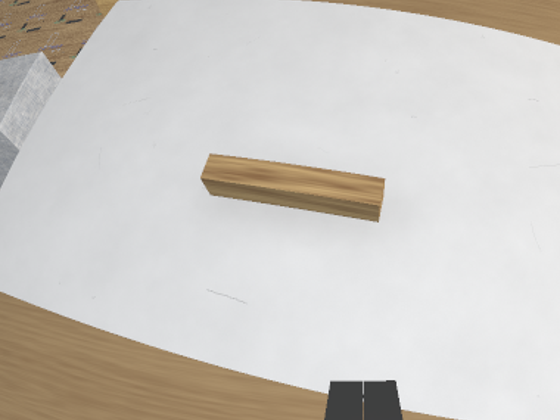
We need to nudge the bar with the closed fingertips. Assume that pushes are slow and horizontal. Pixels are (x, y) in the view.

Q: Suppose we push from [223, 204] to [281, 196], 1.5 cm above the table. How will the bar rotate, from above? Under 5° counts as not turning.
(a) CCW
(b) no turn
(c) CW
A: b
